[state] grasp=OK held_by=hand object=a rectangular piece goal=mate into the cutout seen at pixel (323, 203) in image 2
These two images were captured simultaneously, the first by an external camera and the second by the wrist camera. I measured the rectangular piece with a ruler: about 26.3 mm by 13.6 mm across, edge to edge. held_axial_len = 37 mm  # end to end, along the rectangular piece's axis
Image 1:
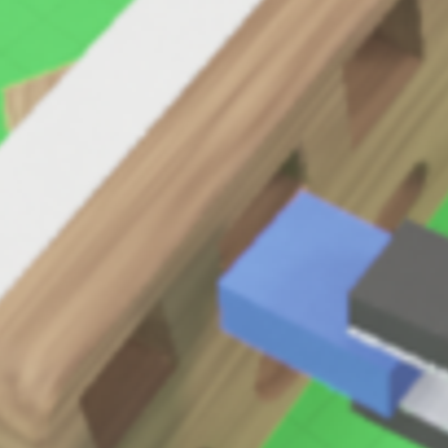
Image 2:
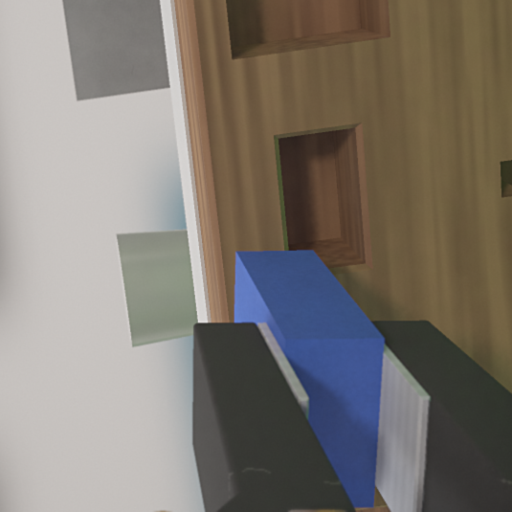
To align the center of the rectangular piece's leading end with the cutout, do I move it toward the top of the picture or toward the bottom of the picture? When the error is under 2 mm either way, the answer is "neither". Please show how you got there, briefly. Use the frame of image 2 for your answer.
Leading end at (272, 319), cutout at (323, 203)
Gap along the axis ≈ 12.7 mm
Pushed straight in, it lands at (257, 293)
Its miss has a component of 90.6 px toward the bottom of the picture
Scale that way ≈ 4.95 px/mm
Offset = 90.6 / 4.95 = 18.3 mm
So: up

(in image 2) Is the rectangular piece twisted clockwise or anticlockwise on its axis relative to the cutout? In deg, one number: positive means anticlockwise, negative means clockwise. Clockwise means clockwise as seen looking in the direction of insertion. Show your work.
Across its leading end, its midline runs from (234, 320) to (309, 319)
Matched to the cutout, that would run from (234, 324) to (309, 315)
So it's rolled about 7° clockwise
So: -7
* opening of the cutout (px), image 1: (265, 213)
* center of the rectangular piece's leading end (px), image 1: (262, 260)
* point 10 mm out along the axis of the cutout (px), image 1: (306, 234)
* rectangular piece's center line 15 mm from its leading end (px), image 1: (329, 294)
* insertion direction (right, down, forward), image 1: [-0.86, -0.39, 0.32]
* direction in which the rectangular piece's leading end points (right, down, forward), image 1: [-0.86, -0.39, 0.32]
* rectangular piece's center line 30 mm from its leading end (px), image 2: (317, 402)
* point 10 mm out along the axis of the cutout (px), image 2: (339, 219)
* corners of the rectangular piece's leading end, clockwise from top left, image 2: (235, 251), (313, 250), (307, 386), (232, 387)
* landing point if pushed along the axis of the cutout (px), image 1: (207, 232)

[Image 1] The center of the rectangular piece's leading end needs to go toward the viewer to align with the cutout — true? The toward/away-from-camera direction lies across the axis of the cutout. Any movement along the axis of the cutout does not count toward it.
no

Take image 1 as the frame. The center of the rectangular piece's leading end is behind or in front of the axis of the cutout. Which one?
in front
